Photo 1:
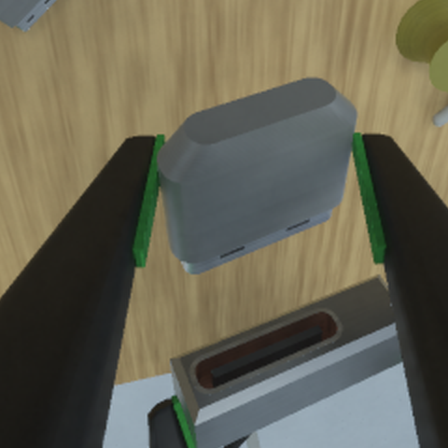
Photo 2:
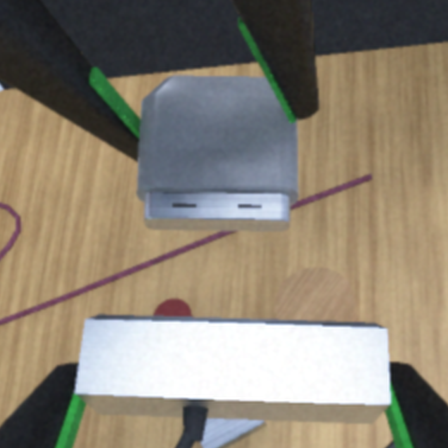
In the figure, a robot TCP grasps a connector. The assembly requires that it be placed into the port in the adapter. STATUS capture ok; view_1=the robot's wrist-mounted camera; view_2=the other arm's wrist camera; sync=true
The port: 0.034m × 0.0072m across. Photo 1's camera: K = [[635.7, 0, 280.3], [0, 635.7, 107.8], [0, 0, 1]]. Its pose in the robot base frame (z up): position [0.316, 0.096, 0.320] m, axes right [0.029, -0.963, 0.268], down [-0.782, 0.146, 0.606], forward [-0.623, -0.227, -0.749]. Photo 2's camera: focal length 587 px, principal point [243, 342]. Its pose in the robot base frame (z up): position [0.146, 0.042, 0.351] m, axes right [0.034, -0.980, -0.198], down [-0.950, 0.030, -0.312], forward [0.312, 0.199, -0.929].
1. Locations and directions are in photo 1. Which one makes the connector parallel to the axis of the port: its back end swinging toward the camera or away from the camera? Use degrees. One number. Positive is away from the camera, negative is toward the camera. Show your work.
If it were straight, the connector would be seen about 42° from end-on
It's seen about 35° from end-on
Its back end leans 42 - 35 = 7° toward the camera, so its leading end points away from the camera
Answer: 7

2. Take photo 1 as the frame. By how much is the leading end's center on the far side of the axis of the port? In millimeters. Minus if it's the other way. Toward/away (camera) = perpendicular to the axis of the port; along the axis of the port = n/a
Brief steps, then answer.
Photo 1: leading end at [258, 234], port at [268, 348]
Photo 2: leading end at [217, 225], port at [200, 329]
Let g be the gap along the axis, d the offset away from photo 1's camera, and s the offset to the right in photo 1
s ≈ -2.4 mm
In photo 1 it looks 22.0 mm out along the axis: 0.53 g + 0.84 d + 0.01 s = 22.0
In photo 2 it looks 24.0 mm out along the axis: 0.93 g - 0.3 d + 0.19 s = 24.0
Solving: g = 28.9 mm, d = 8.0 mm
Answer: 8.0

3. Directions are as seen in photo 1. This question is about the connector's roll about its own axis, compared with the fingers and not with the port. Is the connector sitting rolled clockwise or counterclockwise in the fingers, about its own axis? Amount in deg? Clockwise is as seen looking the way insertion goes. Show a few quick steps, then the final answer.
Across its leading end, its midline runs from [182, 265] to [327, 206]
Square in the fingers, that would run from [177, 234] to [338, 235]
So it's rolled about 26° counterclockwise
Answer: counterclockwise, 26°

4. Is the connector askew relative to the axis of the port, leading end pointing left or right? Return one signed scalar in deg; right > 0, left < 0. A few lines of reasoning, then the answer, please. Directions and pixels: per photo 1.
Leading end at [258, 234]
30 mm back along its center line: [261, 134]
If it were straight, that would be at [258, 121]
The difference has a component of 3.5 px right
At about 5.66 px/mm, that's 3.5 / 5.66 = 0.6 mm
Its back end leans asin(0.6 / 30) = 1° that way, so its leading end points left
Answer: -1

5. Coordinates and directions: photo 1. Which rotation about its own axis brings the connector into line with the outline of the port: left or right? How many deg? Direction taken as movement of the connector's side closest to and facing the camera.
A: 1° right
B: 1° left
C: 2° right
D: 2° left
D
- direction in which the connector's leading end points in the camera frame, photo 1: [-0.04, 0.72, 0.69]
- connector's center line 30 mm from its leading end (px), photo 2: [219, 109]
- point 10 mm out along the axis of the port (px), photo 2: [204, 284]
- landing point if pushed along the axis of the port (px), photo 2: [209, 343]
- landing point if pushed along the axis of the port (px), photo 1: [258, 318]
